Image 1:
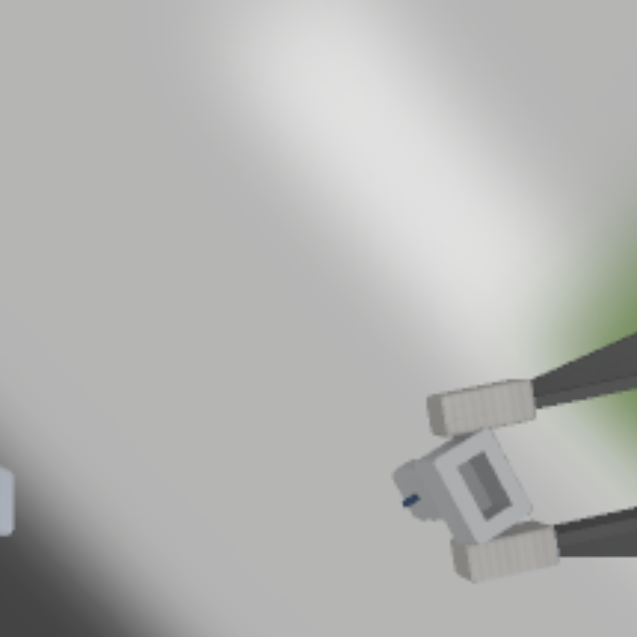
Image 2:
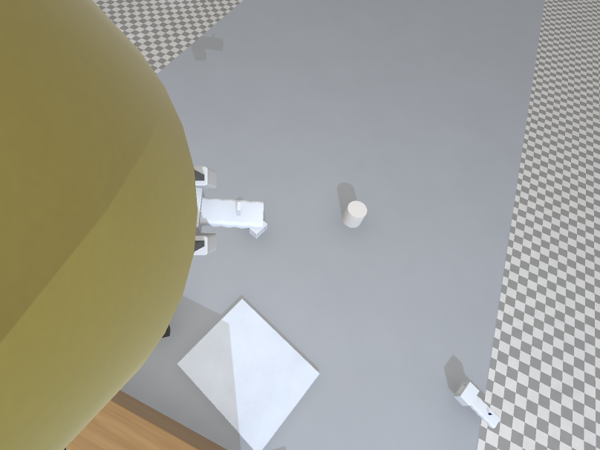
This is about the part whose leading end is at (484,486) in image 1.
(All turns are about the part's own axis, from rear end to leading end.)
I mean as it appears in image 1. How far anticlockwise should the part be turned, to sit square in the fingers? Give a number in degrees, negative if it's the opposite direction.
-18
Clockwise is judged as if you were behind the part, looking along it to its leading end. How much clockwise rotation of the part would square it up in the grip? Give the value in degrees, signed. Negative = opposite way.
-18
